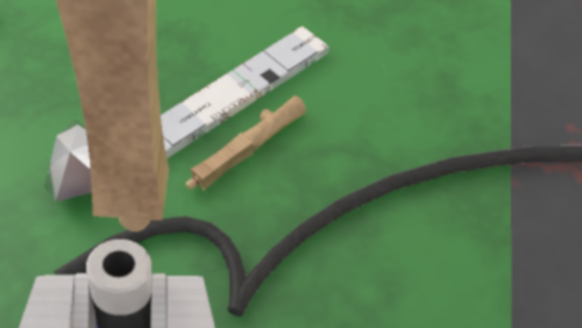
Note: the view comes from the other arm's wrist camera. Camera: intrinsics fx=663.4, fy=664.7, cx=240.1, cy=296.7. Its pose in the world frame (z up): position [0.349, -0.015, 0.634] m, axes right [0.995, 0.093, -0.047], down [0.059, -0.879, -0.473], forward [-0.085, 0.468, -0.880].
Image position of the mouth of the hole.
[118, 263]
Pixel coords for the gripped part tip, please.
[135, 221]
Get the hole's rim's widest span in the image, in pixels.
33
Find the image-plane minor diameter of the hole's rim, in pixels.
27
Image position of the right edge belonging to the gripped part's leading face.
[147, 220]
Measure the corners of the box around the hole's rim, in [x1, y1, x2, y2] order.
[102, 250, 134, 277]
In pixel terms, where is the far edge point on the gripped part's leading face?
[134, 212]
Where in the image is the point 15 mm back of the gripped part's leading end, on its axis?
[124, 120]
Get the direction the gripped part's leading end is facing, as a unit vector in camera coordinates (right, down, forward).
[-0.06, 0.55, 0.83]
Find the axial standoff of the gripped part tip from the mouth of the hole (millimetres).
9
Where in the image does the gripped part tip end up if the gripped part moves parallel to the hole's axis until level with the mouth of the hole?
[138, 267]
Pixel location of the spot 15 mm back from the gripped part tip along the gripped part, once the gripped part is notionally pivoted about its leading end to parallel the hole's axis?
[129, 125]
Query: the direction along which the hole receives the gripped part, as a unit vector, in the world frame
[-0.14, -0.06, -0.99]
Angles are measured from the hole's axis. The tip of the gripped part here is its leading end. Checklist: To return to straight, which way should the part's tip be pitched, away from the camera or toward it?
The tip should be pitched 2.6° away from the camera.
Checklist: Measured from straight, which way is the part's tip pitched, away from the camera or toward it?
The tip is pitched 2.6° toward the camera.
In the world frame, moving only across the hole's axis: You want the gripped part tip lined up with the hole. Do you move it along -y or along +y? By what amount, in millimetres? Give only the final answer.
0 mm
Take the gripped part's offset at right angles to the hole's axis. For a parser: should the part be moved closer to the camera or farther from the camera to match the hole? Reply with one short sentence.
It should be moved farther from the camera.
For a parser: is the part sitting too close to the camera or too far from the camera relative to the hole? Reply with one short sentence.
It is too close to the camera.
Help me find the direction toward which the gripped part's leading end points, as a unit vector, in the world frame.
[-0.10, -0.10, -0.99]
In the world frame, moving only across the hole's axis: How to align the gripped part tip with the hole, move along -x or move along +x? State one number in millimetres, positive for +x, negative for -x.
-2
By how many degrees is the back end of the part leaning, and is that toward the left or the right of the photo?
1.6°, toward the left.
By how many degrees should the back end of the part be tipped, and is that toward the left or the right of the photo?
1.6°, toward the right.
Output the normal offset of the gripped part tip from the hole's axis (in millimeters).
2
